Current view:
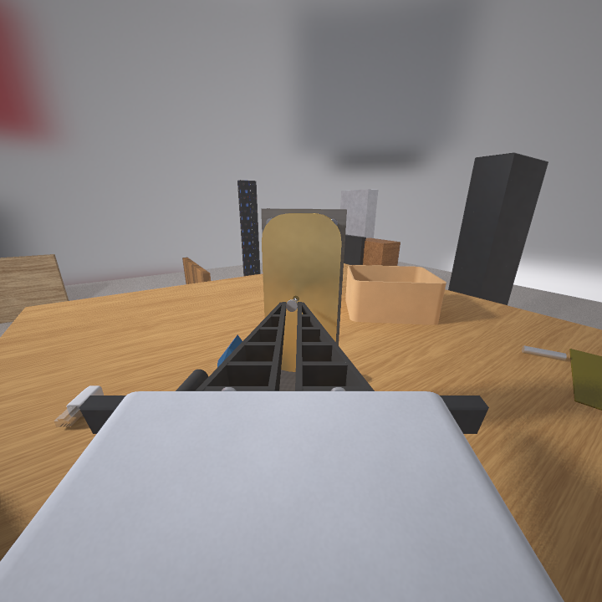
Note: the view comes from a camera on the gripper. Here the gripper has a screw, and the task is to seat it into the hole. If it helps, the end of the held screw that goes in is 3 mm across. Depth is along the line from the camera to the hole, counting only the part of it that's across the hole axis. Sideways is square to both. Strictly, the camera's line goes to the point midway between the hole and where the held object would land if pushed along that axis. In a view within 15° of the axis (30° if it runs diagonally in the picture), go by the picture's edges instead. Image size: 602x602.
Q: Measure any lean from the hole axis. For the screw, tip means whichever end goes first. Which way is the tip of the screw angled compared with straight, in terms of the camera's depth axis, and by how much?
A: Away from the camera, 7°
